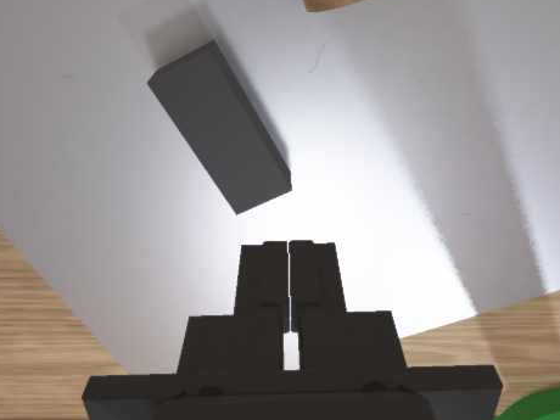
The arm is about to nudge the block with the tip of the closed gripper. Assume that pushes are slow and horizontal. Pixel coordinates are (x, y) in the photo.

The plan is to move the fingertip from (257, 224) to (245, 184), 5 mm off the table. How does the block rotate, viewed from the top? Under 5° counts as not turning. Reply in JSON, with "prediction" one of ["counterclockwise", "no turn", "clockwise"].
{"prediction": "no turn"}
